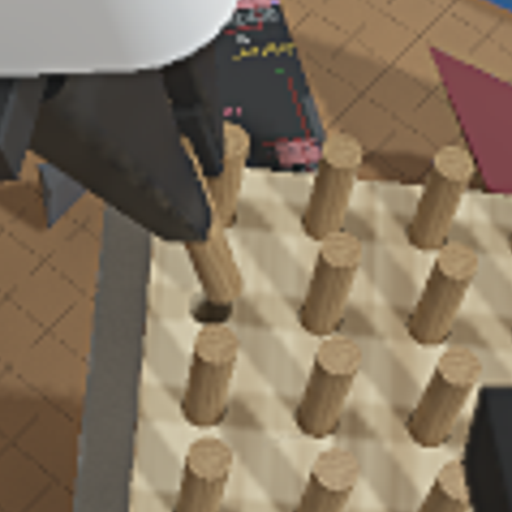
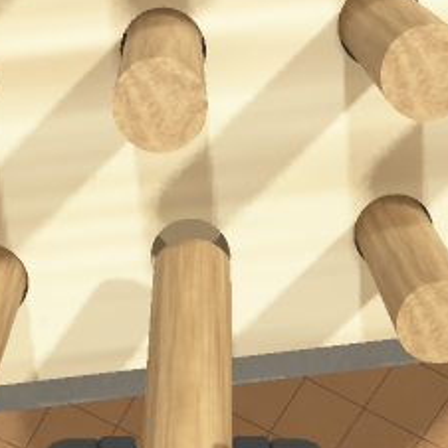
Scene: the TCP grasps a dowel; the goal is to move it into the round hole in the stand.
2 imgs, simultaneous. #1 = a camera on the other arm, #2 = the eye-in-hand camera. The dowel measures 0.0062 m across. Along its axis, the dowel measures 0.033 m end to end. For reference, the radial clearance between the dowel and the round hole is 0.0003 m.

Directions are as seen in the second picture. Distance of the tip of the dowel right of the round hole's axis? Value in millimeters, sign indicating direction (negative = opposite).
0.1
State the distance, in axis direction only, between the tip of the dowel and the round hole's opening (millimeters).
7.3
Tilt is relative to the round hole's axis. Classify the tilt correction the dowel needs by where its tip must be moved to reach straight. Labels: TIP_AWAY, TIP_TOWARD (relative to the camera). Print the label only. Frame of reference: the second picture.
TIP_AWAY
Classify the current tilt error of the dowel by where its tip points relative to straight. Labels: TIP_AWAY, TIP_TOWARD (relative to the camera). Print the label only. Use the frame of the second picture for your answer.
TIP_TOWARD
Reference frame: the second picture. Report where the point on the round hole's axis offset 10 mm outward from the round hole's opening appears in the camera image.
(191, 297)
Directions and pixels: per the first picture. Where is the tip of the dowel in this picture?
(223, 286)
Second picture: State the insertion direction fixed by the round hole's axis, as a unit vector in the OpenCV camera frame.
[-0.04, -0.41, 0.91]
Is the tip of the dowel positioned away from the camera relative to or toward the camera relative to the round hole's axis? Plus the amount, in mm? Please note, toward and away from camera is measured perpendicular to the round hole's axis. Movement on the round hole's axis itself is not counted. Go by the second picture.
1.4 mm toward
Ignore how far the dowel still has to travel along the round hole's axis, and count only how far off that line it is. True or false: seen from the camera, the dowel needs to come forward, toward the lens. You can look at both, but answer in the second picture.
False
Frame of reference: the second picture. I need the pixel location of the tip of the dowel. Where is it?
(192, 269)
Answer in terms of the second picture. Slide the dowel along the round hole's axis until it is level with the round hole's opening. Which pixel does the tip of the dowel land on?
(191, 241)
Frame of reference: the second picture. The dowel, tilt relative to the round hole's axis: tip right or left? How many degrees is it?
2° right
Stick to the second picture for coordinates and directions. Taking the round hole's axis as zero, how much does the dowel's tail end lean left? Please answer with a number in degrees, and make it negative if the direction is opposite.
2
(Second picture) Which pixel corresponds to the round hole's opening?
(190, 257)
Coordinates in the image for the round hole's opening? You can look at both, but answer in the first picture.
(210, 307)
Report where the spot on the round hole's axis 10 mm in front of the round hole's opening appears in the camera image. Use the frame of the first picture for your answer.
(216, 275)
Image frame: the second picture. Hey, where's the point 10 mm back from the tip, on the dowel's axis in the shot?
(189, 353)
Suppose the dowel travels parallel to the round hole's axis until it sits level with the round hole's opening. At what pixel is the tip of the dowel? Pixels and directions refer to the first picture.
(218, 309)
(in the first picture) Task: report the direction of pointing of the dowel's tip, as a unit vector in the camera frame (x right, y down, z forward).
[0.28, 0.54, 0.79]
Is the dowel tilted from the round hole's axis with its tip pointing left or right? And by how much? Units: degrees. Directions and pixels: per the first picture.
19° right
